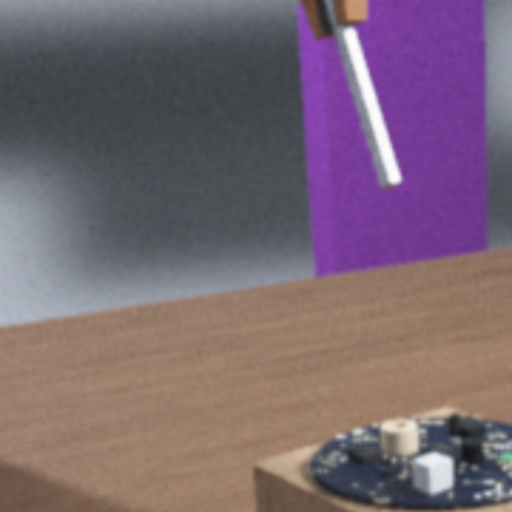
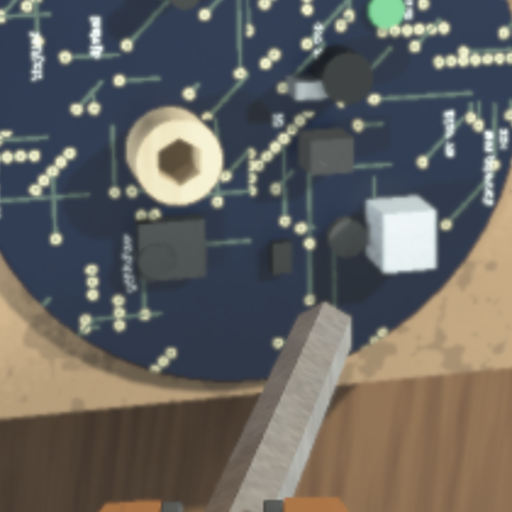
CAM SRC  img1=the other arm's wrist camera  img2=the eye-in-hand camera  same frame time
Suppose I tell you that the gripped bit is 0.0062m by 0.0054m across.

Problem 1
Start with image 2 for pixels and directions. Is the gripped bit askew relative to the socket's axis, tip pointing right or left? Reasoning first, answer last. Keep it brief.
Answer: Tip at (325, 329)
30 mm back along its center line: (277, 440)
If it were straight, that would be at (412, 431)
The difference has a component of 128.4 px left
At about 10.92 px/mm, that's 128.4 / 10.92 = 11.8 mm
Its rear end leans asin(11.8 / 30) = 23° that way, so its tip points right
=> right
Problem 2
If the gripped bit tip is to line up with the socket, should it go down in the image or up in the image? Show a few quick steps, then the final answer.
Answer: Tip at (325, 329), socket at (179, 162)
Gap along the axis ≈ 78.0 mm
Pushed straight in, it lands at (179, 157)
Its miss has a component of 5.2 px up in the image
Scale that way ≈ 7.06 px/mm
Offset = 5.2 / 7.06 = 0.7 mm
=> down
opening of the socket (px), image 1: (398, 425)
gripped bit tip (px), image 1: (391, 185)
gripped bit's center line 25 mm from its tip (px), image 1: (367, 108)
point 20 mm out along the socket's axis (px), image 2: (209, 197)
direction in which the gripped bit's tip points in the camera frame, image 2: [0.13, -0.28, 0.95]
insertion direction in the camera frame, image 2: [-0.27, -0.25, 0.93]
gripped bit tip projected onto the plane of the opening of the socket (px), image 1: (400, 425)
